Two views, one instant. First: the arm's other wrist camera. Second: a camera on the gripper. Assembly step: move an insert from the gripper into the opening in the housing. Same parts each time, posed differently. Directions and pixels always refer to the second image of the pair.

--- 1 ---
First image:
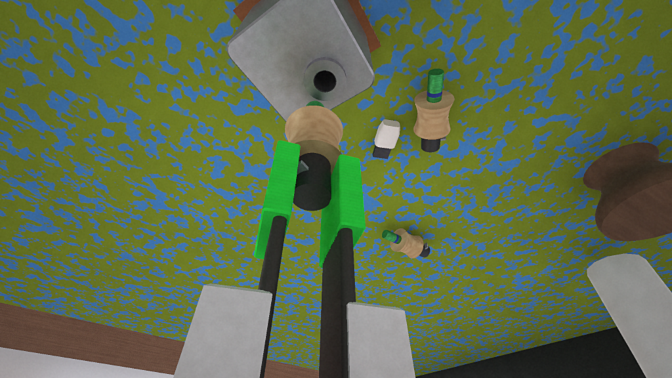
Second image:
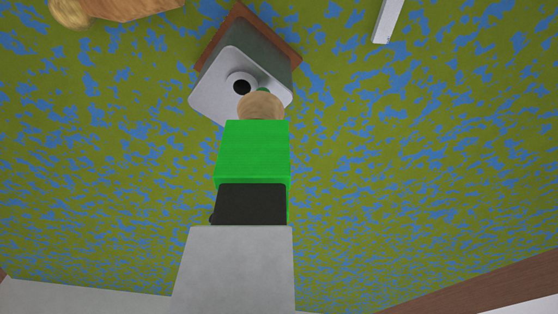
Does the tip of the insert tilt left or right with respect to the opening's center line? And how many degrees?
right, 1°
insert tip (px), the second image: [262, 94]
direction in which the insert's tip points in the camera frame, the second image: [0.01, -0.70, 0.72]

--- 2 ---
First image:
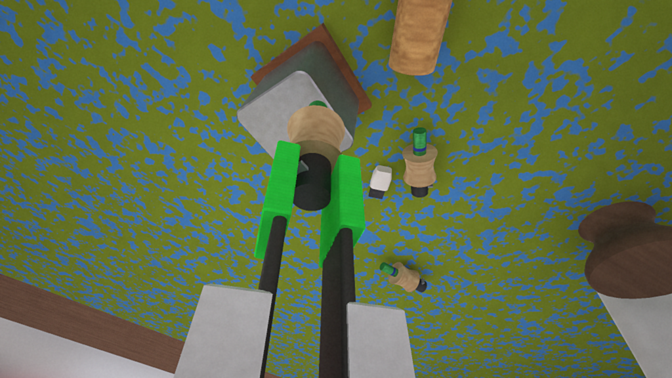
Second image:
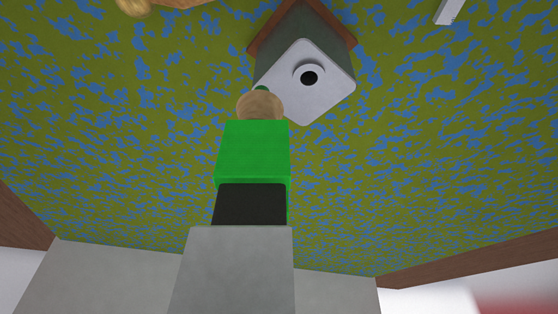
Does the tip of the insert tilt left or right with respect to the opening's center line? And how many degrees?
left, 1°
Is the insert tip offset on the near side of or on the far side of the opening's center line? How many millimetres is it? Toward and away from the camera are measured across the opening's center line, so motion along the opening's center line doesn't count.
far side, 1.1 mm
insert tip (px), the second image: [261, 92]
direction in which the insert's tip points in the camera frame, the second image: [0.00, -0.71, 0.70]

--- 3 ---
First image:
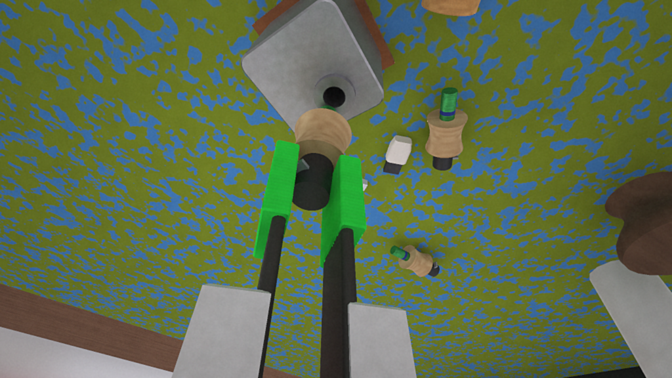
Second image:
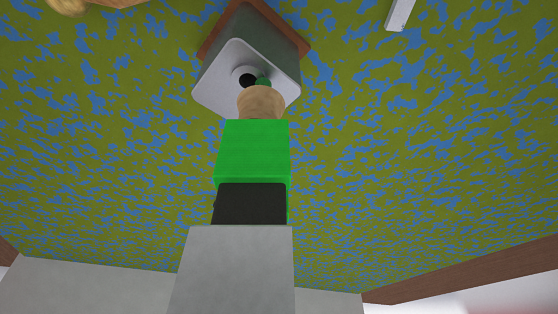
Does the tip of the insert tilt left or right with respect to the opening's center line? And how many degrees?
right, 1°
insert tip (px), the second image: [263, 84]
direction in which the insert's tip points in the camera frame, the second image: [0.03, -0.78, 0.63]

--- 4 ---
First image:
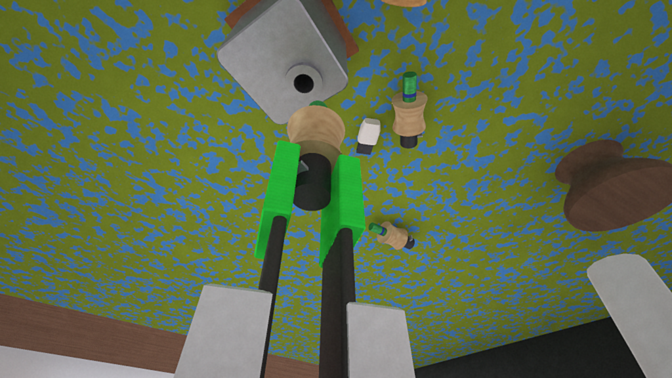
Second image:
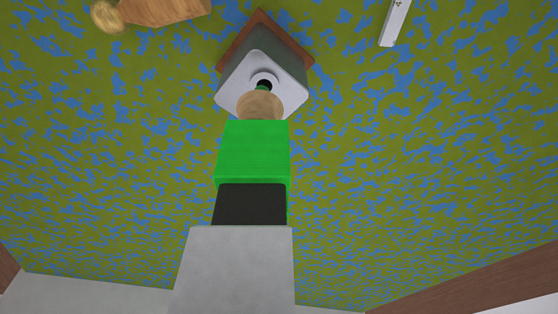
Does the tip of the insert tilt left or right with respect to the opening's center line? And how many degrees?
0°
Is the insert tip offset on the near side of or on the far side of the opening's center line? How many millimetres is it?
near side, 8.1 mm
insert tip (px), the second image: [261, 92]
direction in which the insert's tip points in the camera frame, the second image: [0.00, -0.71, 0.70]

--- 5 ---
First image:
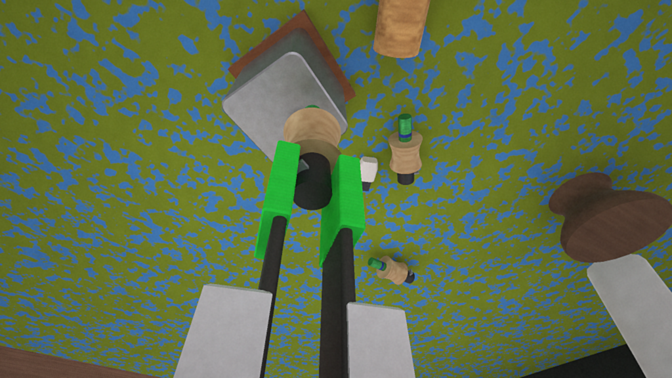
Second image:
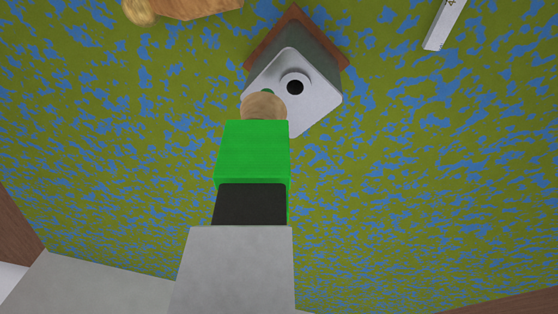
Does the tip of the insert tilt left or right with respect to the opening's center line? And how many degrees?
left, 2°
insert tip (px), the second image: [267, 95]
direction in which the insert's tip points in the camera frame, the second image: [0.07, -0.68, 0.73]
